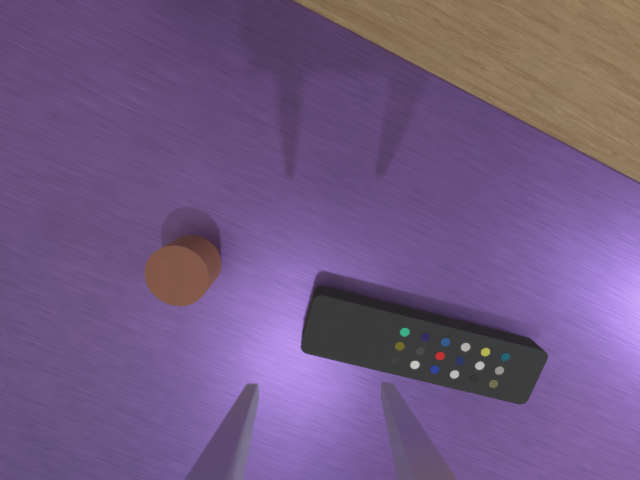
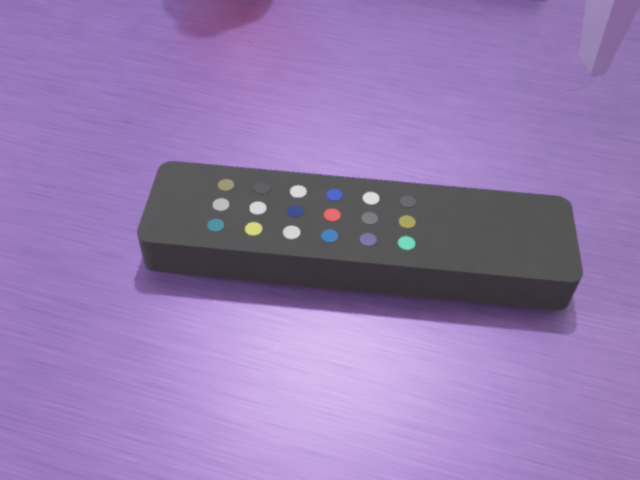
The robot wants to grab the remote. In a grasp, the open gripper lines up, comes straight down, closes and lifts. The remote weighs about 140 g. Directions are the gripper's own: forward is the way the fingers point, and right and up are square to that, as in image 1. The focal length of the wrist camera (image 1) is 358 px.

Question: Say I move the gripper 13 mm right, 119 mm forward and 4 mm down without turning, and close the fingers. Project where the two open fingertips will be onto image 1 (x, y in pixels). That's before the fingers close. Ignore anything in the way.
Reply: (301, 294) and (371, 293)

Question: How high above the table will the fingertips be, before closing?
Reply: 7 mm

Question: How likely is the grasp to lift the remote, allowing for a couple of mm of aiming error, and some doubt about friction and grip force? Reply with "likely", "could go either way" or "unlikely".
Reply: unlikely
